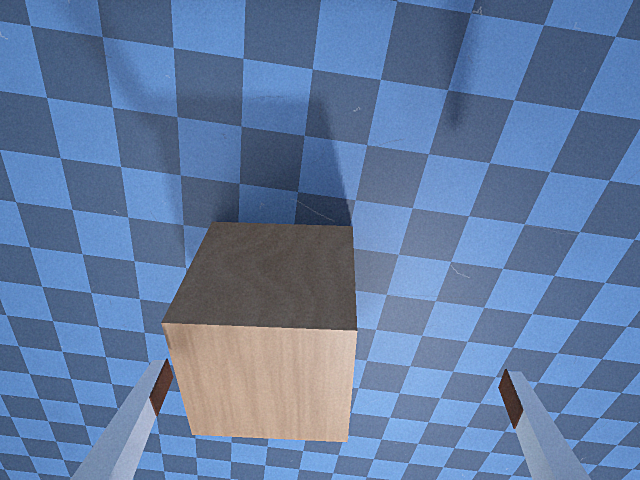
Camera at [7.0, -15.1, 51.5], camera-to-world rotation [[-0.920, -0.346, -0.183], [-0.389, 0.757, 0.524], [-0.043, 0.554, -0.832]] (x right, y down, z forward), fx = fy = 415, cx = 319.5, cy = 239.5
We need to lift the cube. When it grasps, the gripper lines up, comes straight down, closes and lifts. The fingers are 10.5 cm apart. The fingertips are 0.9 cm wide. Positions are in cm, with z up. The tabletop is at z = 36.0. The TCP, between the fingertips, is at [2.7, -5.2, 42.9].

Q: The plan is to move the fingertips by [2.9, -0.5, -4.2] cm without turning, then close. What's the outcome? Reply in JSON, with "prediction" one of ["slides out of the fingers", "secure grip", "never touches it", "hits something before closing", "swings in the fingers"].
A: {"prediction": "secure grip"}
